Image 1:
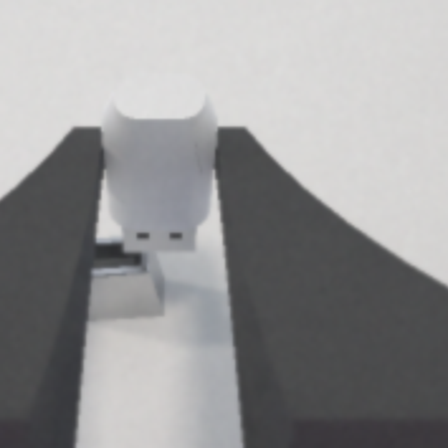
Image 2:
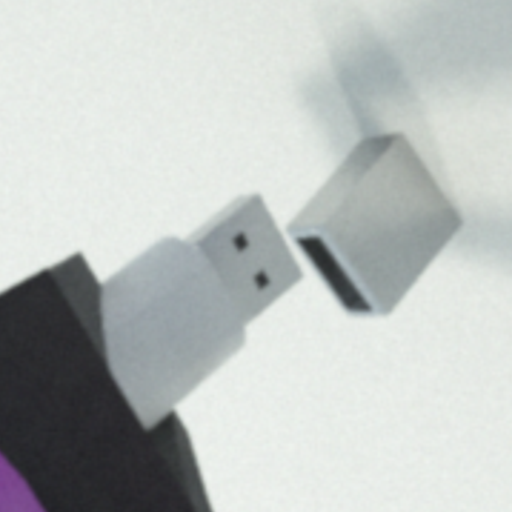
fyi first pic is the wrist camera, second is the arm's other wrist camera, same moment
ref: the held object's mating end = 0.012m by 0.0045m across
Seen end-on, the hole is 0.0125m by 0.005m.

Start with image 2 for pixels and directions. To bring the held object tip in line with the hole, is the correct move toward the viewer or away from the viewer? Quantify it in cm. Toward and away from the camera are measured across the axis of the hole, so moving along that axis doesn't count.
Away, 0.44 cm

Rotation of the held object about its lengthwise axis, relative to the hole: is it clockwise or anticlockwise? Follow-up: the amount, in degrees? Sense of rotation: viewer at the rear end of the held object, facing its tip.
Anticlockwise, 0.1°

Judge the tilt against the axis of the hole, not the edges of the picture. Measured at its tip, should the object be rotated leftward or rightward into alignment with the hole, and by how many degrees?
Leftward, 8.1°

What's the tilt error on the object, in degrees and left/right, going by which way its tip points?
8.1° right

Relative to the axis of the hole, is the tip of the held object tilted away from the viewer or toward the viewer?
Away

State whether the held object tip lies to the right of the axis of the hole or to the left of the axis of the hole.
Left

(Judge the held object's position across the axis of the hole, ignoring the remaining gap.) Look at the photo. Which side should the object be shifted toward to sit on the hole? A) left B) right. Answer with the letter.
B

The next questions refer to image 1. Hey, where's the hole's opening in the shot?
(105, 255)

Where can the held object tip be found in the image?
(159, 240)

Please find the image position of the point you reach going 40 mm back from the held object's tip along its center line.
(159, 96)

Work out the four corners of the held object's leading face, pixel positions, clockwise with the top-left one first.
(123, 229), (195, 229), (195, 252), (123, 252)

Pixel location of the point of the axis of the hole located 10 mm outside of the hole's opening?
(93, 227)

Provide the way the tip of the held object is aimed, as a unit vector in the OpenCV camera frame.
[0.00, 0.58, 0.82]

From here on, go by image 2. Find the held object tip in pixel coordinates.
(272, 235)

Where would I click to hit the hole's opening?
(334, 274)

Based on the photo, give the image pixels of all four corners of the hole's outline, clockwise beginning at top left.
(294, 237), (320, 235), (374, 310), (348, 311)

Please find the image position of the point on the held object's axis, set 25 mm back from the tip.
(123, 356)

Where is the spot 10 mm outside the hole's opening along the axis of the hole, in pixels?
(287, 330)

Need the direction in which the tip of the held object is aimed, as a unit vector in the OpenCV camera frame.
[0.71, -0.57, 0.40]

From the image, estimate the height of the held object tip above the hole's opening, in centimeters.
0.39 cm

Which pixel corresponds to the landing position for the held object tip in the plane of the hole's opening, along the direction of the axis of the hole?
(291, 214)

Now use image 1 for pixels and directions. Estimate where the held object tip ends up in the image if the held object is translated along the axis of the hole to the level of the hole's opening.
(162, 251)

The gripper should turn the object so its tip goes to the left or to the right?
So the tip goes to the right.

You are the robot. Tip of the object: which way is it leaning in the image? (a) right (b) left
b
